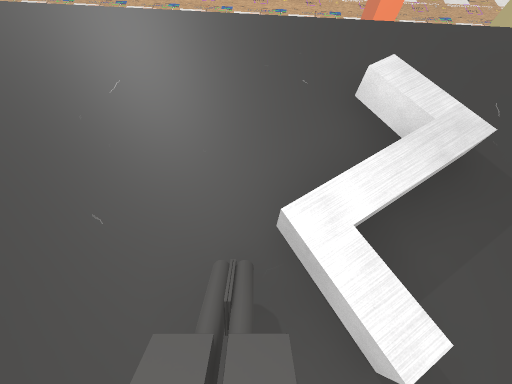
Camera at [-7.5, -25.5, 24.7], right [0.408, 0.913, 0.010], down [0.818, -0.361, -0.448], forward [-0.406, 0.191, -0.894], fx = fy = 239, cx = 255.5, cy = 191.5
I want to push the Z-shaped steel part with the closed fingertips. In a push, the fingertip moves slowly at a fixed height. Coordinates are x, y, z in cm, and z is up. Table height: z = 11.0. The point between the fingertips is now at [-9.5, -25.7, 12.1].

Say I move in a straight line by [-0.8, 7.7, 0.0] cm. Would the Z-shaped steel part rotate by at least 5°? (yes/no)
no

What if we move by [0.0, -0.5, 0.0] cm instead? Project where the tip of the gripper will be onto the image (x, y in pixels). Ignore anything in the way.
[225, 277]

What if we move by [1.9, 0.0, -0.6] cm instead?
[249, 312]

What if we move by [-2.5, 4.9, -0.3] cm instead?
[294, 199]
